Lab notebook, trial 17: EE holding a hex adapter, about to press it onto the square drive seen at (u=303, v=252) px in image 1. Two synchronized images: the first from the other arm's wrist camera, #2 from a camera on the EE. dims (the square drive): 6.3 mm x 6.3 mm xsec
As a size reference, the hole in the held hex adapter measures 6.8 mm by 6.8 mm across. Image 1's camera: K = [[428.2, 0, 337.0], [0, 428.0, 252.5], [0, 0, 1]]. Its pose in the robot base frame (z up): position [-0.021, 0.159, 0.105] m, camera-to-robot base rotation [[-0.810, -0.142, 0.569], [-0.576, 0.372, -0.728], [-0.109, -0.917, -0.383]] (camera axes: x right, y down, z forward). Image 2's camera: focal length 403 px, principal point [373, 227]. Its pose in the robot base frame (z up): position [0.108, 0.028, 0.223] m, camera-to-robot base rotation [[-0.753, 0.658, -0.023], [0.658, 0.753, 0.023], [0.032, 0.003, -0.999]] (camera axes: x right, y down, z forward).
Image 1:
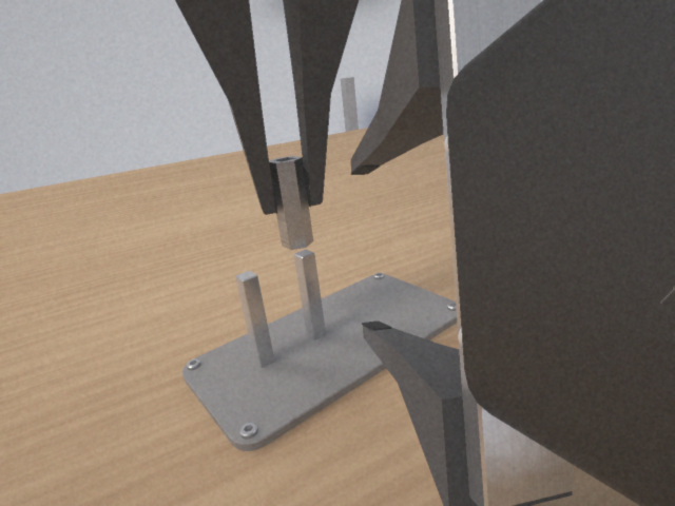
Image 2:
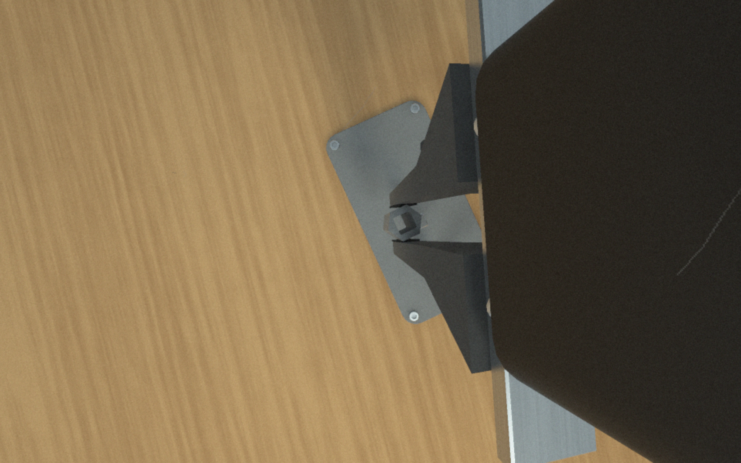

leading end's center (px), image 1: [297, 244]
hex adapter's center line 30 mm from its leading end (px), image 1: [286, 172]
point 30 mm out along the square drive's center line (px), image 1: [292, 177]
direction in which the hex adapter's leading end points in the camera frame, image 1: [0.11, 0.92, 0.38]
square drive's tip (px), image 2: [419, 221]
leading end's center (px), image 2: [396, 223]
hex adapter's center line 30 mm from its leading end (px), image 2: [403, 223]
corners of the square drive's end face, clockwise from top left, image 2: [411, 218], [422, 213], [427, 224], [416, 229]
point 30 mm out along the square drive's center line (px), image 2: [431, 220]
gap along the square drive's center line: 0.2 mm
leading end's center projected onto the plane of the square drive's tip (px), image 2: [396, 223]
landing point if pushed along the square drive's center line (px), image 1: [297, 244]

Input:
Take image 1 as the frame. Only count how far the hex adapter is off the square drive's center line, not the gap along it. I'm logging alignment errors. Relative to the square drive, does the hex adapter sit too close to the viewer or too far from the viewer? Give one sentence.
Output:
It sits too far from the viewer.

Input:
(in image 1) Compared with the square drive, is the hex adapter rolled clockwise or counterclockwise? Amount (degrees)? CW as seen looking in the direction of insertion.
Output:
0 degrees
